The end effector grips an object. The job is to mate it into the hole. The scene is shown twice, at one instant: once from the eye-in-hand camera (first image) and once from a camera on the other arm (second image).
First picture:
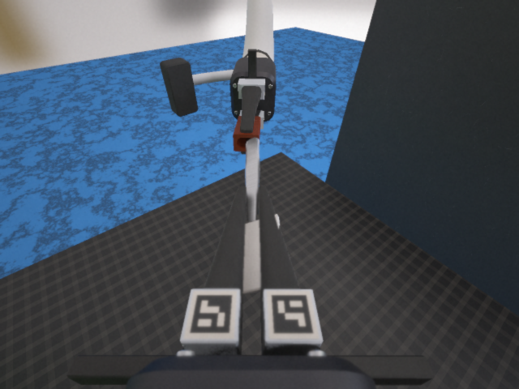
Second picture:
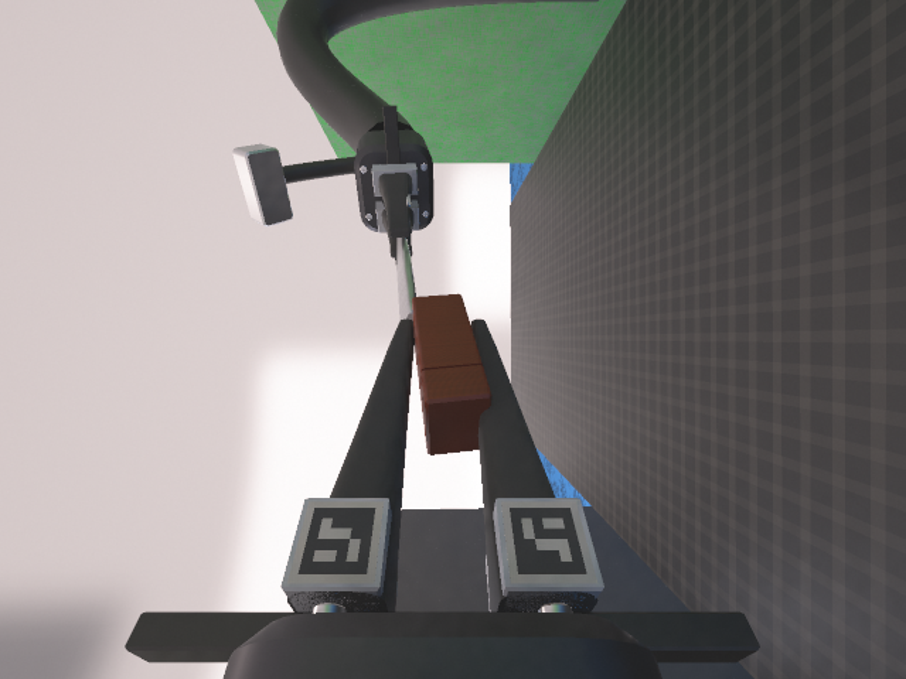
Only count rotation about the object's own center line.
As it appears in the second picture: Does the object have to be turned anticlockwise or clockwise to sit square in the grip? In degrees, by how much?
24° anticlockwise
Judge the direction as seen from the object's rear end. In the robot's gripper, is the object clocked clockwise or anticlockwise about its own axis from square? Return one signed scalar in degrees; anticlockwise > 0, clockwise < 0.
24
